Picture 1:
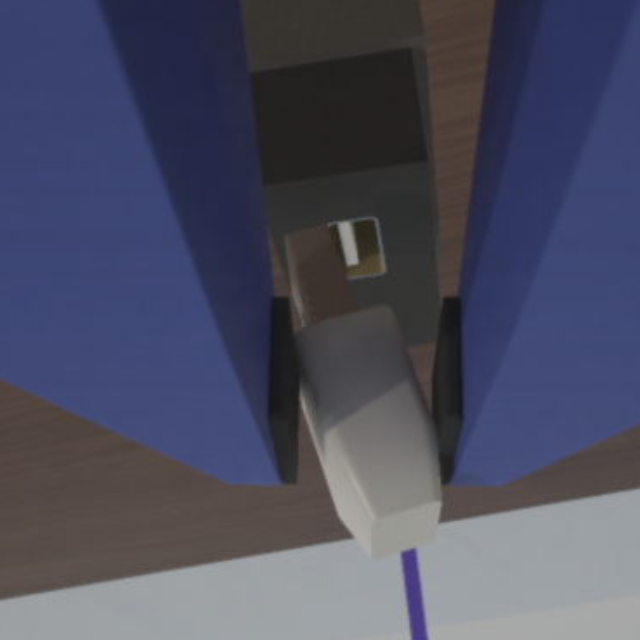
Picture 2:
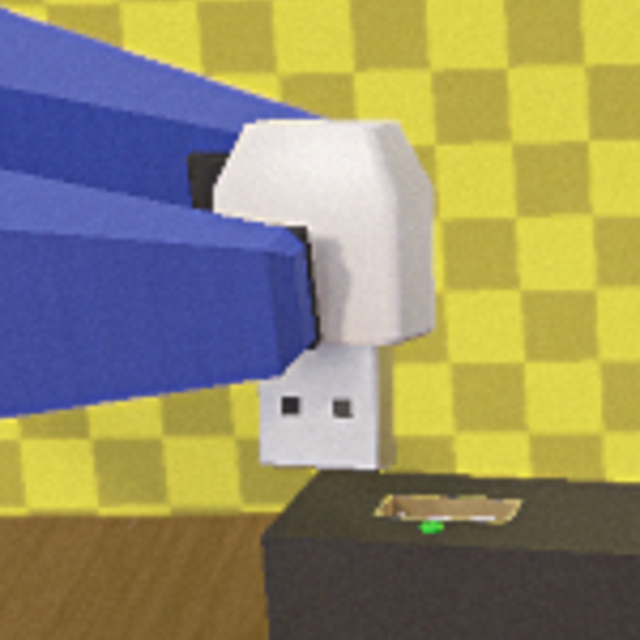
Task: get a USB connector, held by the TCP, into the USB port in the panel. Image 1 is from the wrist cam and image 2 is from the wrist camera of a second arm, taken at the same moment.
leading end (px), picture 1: (308,257)
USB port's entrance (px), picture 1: (357,249)
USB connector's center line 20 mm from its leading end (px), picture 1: (367,425)
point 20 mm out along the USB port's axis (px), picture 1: (377,412)
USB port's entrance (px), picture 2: (448,508)
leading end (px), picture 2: (328,465)
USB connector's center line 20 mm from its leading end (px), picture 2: (324,250)
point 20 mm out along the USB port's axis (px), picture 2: (434,305)
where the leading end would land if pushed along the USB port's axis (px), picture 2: (332,522)
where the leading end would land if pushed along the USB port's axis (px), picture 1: (303,210)
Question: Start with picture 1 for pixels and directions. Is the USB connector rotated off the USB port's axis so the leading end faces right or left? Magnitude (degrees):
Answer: 12° left
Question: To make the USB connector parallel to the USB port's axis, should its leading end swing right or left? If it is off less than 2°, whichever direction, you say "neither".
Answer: right
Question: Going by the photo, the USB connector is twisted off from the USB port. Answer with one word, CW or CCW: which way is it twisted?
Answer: CW
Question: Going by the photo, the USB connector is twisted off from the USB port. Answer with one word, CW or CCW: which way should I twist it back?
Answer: CCW
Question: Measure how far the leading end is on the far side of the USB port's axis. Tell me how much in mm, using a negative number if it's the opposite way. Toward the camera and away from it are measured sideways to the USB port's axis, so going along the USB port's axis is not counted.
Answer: -9.5
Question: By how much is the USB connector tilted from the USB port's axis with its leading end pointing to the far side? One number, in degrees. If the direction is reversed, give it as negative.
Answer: 1
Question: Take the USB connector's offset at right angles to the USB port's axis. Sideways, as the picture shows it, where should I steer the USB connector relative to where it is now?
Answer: Further right
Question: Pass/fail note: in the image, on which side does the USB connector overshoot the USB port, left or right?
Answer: Left
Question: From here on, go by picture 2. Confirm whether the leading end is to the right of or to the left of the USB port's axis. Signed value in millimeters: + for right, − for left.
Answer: -10.9
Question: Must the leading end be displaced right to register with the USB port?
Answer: yes
